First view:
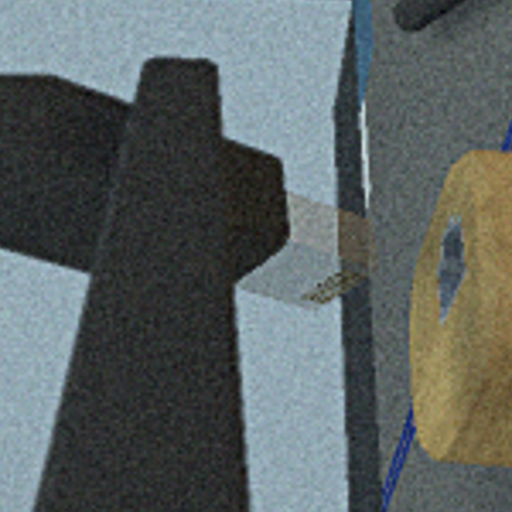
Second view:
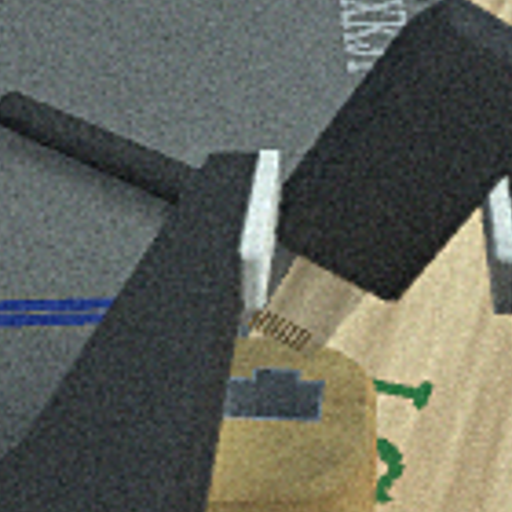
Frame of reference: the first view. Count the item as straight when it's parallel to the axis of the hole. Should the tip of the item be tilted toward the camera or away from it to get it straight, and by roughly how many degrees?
Toward the camera, 31°

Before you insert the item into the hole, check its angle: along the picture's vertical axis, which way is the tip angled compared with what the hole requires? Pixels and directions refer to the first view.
Down

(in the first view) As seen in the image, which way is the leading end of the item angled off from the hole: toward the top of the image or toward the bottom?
bottom
